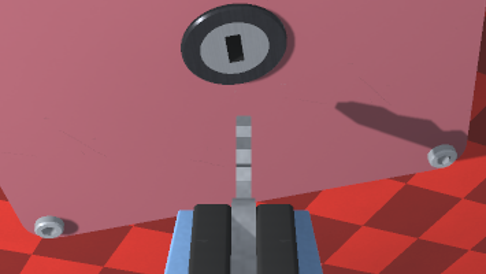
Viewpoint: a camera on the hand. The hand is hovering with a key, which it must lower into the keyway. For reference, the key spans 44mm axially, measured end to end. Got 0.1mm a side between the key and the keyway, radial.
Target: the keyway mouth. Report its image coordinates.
(234, 48)
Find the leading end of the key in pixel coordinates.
(243, 118)
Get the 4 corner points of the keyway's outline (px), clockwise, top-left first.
(224, 36), (240, 33), (244, 60), (229, 63)
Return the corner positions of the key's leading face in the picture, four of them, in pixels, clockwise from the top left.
(236, 115), (250, 115), (250, 121), (236, 121)
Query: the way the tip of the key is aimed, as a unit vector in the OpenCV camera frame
[0.00, -0.78, 0.62]
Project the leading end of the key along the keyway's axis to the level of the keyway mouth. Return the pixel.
(236, 80)
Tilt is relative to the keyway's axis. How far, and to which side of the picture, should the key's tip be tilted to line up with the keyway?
8° to the left
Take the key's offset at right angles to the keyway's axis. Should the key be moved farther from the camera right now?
No
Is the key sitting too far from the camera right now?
Yes
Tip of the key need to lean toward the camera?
No
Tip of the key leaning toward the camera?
Yes
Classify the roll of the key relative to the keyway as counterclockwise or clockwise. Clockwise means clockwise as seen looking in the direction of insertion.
Clockwise
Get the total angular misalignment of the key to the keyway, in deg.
10°
